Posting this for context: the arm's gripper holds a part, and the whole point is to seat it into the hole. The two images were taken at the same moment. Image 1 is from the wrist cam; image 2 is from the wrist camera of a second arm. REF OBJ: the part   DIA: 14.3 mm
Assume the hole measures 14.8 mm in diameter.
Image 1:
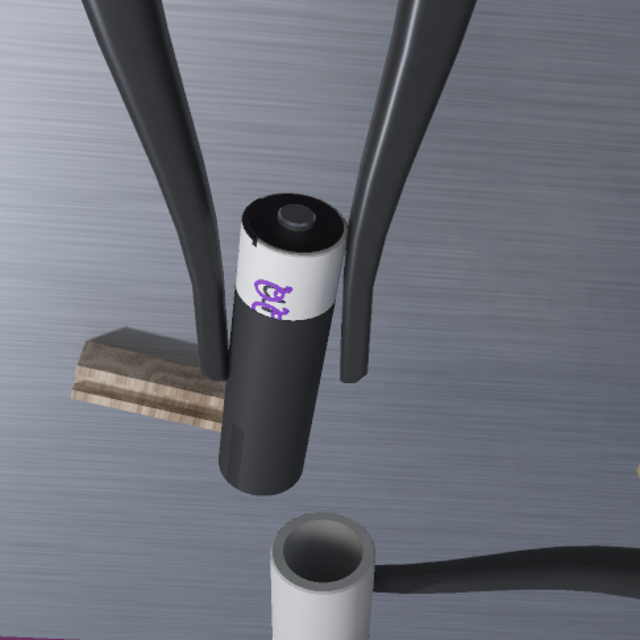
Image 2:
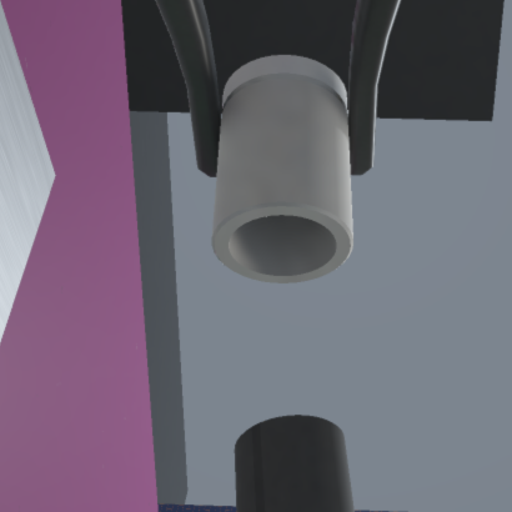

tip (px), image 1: (260, 463)
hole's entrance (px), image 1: (323, 550)
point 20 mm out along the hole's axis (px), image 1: (325, 473)
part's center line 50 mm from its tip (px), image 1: (296, 221)
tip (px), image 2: (289, 442)
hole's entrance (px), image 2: (282, 246)
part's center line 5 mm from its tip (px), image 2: (292, 479)
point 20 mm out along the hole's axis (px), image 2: (280, 382)
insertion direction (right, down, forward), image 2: [-0.03, -0.75, 0.66]
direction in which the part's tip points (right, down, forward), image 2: [-0.12, -0.66, 0.74]
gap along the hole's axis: 23 mm
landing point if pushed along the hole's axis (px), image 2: (291, 288)
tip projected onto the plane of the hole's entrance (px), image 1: (263, 553)
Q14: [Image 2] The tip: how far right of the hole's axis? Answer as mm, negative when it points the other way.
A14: 1
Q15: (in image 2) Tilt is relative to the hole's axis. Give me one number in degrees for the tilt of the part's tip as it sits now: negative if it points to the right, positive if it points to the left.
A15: +5°
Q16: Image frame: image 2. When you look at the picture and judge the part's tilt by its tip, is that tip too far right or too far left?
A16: The tip is too far left.
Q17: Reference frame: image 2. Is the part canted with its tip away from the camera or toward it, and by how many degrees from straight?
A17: Tip away from the camera, 7°
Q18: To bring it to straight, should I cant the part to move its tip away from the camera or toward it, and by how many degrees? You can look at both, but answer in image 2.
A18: Tip toward the camera, 7°
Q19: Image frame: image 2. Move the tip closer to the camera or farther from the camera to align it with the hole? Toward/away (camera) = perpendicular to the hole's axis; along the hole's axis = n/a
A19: closer
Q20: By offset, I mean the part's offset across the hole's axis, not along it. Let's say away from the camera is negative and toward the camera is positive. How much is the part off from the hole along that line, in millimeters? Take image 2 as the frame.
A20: -11 mm
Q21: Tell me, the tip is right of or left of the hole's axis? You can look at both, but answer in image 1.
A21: left
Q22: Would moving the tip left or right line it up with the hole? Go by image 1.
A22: right
